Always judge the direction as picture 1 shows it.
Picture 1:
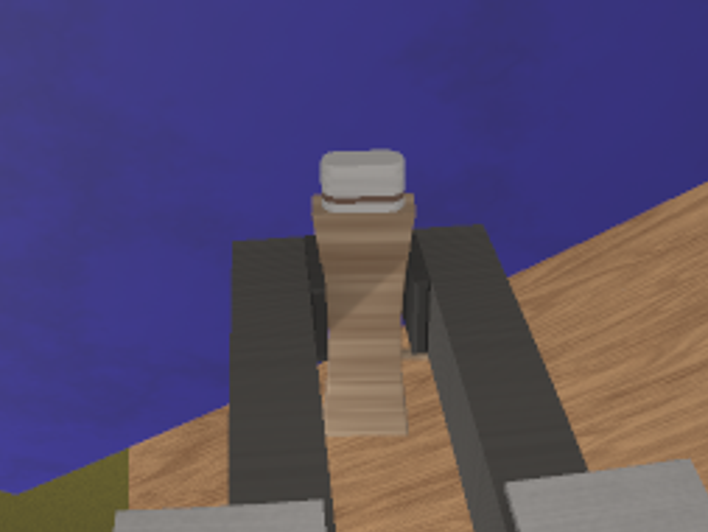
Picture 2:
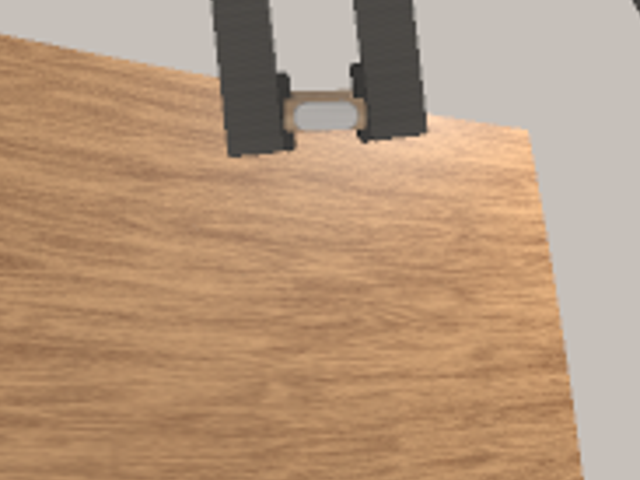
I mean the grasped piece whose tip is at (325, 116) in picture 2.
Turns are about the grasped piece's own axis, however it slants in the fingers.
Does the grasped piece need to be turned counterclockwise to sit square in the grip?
yes

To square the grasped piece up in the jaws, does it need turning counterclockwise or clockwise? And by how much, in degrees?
counterclockwise, 6°
